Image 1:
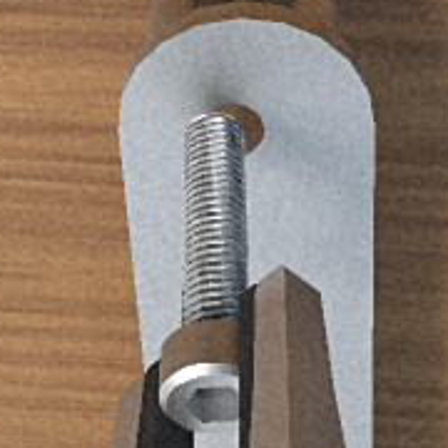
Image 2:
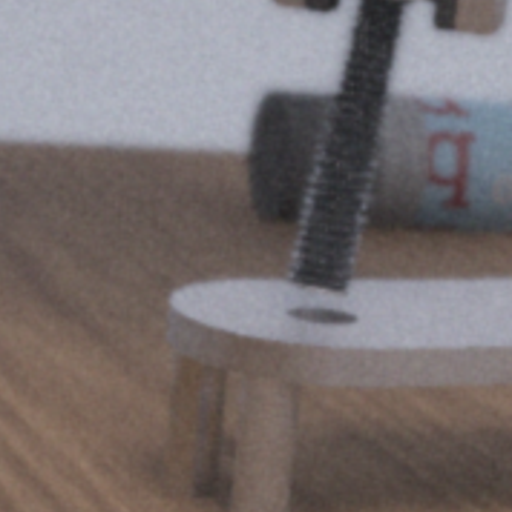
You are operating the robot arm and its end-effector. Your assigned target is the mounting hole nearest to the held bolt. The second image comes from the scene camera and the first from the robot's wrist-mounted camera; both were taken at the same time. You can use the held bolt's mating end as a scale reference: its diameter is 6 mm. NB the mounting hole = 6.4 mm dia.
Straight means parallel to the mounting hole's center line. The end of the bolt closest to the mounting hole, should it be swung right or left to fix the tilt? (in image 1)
It should be swung right.

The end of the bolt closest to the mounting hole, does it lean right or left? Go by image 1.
It leans left.

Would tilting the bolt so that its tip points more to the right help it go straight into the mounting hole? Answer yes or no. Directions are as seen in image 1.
yes

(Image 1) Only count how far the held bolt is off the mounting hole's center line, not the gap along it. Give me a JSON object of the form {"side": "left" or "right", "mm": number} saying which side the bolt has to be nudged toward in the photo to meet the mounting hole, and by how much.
{"side": "right", "mm": 1.8}

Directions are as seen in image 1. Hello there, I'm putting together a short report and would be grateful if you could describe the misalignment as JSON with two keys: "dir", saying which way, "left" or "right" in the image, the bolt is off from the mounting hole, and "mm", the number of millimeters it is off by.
{"dir": "left", "mm": 1.8}

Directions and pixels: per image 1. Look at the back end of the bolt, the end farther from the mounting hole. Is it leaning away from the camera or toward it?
Away

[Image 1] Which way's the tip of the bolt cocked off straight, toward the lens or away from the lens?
Toward

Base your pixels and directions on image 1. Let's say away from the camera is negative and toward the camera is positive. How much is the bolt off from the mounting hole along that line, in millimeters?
+1.5 mm

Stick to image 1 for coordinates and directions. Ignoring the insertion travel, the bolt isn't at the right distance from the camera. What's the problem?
It's too close to the camera.
